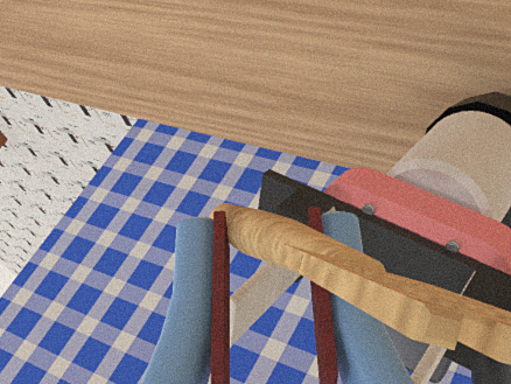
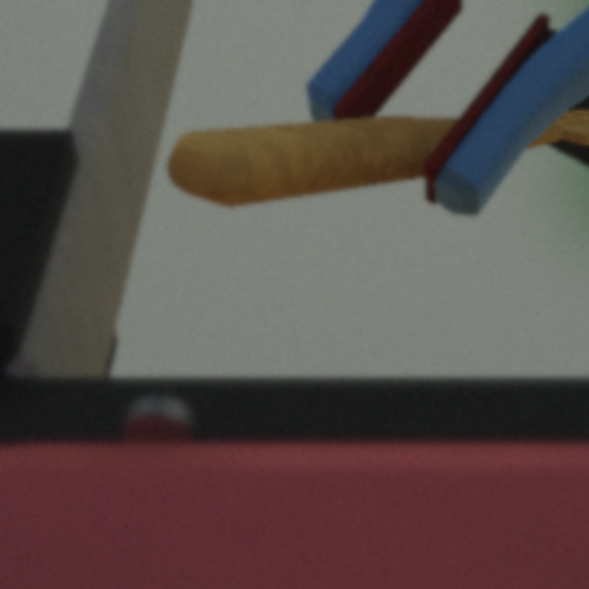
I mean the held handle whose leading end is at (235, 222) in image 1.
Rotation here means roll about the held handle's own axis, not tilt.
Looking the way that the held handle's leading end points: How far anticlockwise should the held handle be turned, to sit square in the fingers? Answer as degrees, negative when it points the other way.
18
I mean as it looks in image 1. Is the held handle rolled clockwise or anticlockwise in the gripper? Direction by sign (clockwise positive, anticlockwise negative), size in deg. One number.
18
